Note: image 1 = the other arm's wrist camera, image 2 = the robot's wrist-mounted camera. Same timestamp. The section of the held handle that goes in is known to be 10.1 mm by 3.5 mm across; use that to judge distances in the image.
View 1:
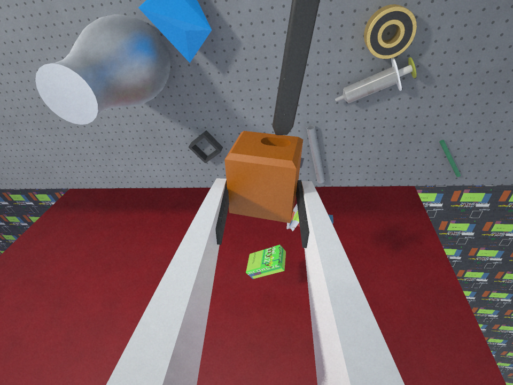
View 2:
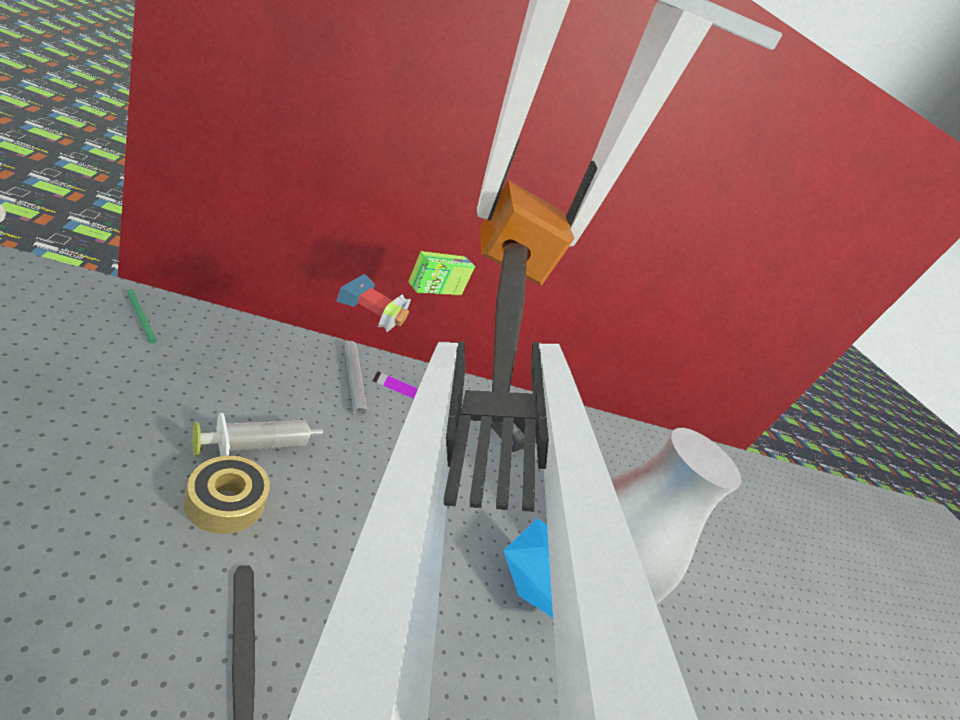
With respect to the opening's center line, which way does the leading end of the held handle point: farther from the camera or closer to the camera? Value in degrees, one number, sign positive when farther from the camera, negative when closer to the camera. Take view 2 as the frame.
3
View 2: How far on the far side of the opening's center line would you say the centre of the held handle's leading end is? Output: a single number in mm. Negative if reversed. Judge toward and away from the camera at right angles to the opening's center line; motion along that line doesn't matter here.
-5.4
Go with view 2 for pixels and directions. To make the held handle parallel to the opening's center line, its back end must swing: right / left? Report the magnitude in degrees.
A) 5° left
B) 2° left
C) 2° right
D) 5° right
D
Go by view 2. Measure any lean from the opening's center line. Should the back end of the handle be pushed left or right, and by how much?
Right, 5°
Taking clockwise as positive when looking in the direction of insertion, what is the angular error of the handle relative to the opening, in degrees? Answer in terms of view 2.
-30°
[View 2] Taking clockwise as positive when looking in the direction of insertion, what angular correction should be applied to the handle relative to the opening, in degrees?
30°
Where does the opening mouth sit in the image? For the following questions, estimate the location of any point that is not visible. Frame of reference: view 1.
[275, 141]
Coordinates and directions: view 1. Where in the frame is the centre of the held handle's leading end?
[281, 134]
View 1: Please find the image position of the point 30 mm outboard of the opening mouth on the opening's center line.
[278, 79]
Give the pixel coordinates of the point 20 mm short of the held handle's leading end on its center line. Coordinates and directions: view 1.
[289, 91]
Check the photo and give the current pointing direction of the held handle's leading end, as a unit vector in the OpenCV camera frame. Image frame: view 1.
[-0.11, 0.76, 0.64]
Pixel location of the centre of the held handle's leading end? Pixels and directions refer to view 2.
[516, 245]
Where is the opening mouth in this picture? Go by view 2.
[516, 251]
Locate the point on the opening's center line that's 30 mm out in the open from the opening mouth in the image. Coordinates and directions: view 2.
[520, 280]
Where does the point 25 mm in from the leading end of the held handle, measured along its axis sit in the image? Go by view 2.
[513, 267]
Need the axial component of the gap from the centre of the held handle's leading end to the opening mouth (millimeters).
6.8
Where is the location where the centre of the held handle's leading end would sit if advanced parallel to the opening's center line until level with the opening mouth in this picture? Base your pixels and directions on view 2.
[515, 239]
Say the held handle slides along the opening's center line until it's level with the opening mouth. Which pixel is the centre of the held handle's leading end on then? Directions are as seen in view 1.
[280, 146]
